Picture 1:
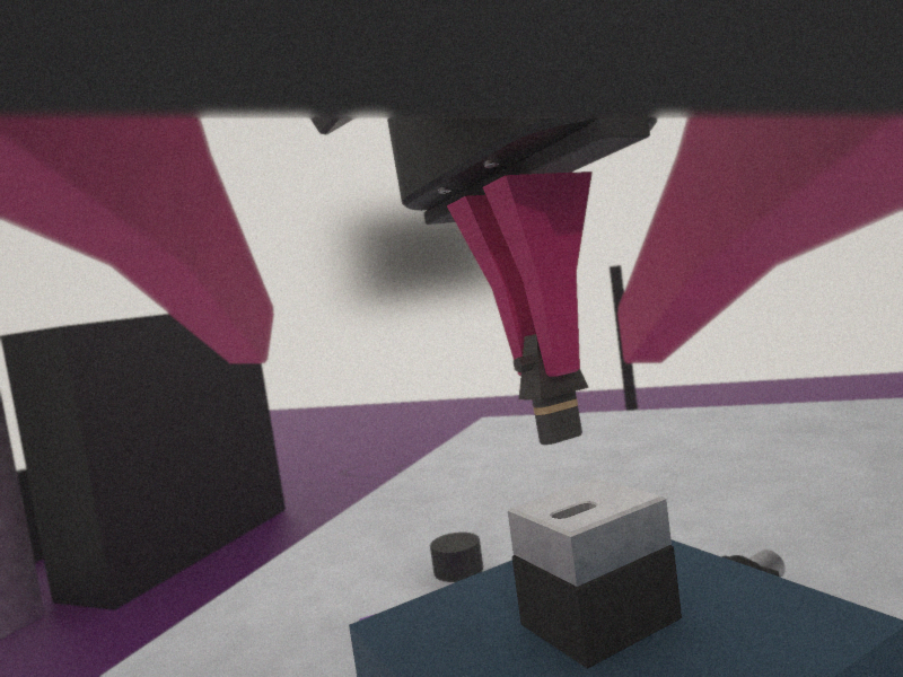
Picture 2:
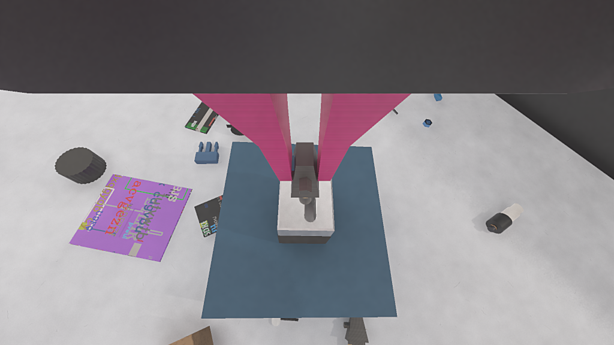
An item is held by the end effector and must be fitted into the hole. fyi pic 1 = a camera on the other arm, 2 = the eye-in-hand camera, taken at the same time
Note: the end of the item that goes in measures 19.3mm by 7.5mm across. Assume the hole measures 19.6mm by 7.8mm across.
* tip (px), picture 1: [561, 439]
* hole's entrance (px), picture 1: [573, 509]
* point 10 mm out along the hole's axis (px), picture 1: [570, 484]
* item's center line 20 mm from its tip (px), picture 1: [552, 388]
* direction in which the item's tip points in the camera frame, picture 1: [0.17, 0.98, 0.02]
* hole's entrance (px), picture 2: [310, 207]
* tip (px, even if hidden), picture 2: [305, 189]
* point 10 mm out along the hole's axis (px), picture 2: [311, 203]
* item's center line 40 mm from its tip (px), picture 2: [304, 155]
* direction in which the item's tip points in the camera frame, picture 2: [0.00, 0.45, 0.89]
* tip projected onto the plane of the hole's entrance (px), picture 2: [303, 204]
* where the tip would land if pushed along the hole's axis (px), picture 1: [569, 504]

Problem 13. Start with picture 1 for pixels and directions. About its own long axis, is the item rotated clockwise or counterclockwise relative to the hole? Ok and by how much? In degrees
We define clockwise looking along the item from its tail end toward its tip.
0.0 degrees

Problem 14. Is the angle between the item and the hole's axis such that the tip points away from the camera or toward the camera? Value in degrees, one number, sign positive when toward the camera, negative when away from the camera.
3.1

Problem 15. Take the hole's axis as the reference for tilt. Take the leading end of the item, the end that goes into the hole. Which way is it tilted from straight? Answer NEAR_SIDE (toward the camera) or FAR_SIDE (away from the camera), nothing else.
NEAR_SIDE

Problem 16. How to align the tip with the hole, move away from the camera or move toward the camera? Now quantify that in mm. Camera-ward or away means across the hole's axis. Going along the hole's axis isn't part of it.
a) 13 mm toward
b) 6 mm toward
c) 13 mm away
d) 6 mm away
b

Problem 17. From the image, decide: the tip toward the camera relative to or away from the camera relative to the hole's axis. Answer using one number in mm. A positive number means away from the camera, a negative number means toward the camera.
6

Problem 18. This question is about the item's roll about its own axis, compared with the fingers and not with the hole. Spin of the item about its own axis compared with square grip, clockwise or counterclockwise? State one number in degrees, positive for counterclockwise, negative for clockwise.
0.0

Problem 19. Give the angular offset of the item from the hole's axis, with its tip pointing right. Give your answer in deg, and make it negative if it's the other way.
2.5

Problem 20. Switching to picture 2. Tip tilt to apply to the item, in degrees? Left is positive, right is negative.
+3.9°
